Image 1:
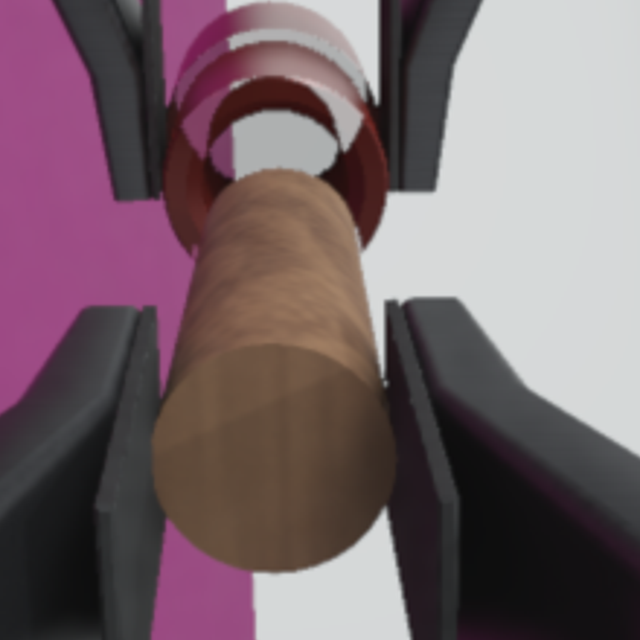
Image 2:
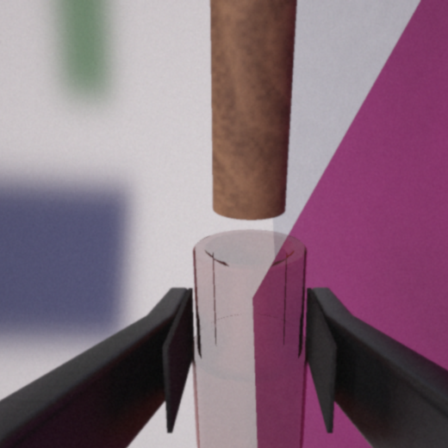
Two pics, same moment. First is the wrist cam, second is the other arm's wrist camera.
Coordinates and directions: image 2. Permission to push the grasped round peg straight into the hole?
Not yet. Tilt the grasped round peg's back end 2° away from the camera, pivoting on its leading end. Move the grasped round peg 4.1 mm toward the camera. Then slide it straight in.
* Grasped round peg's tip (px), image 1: (278, 243)
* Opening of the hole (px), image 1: (275, 187)
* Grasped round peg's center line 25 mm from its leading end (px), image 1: (277, 315)
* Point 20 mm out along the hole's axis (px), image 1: (278, 240)
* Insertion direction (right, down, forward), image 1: [0.00, -0.23, 0.97]
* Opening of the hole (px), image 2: (249, 246)
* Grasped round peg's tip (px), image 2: (249, 208)
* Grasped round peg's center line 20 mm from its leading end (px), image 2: (251, 118)
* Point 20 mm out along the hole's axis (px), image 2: (249, 157)
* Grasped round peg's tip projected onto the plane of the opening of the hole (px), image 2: (249, 240)
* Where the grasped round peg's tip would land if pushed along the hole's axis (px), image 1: (277, 222)
